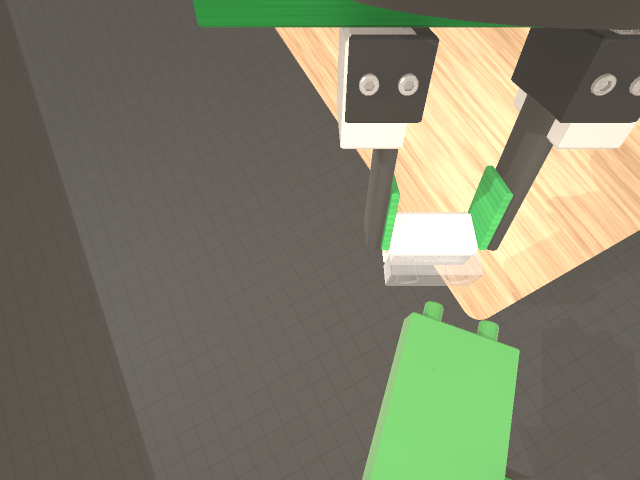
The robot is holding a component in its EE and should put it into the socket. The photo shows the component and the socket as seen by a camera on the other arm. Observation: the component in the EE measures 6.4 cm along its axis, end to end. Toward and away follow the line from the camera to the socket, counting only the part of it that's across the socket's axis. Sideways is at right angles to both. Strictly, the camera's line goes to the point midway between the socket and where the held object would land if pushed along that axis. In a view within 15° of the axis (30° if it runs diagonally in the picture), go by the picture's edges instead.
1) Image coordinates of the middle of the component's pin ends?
(461, 313)
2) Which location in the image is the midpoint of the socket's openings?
(432, 280)
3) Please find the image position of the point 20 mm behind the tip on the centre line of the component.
(449, 378)
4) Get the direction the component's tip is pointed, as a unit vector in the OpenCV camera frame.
[0.35, -0.85, 0.39]
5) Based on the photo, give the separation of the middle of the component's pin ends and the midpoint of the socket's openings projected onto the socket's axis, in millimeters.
11.8
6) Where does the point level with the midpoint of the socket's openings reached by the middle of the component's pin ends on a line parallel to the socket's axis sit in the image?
(455, 277)
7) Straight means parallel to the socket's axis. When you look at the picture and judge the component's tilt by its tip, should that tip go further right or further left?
The tip should go further left.
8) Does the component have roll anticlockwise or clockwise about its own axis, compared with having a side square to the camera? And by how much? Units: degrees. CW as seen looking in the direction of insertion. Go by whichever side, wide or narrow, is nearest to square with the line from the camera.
18 deg clockwise
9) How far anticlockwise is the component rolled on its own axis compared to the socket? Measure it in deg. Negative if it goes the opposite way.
0
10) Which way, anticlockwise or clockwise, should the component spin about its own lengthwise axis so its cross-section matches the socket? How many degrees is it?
0 deg
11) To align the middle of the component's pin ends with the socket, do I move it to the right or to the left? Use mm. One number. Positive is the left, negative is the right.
7.3
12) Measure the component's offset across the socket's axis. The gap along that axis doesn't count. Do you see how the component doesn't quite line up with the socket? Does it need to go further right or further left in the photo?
It needs to go further left.
